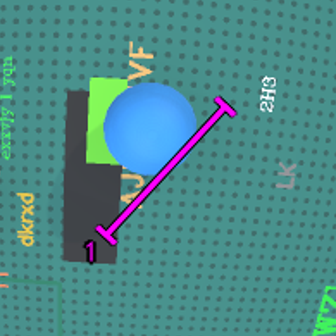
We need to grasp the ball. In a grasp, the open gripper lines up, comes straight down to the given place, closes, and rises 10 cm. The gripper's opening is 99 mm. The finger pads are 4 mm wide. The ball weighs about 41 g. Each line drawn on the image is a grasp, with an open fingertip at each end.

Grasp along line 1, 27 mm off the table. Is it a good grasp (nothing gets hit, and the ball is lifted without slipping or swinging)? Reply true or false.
false
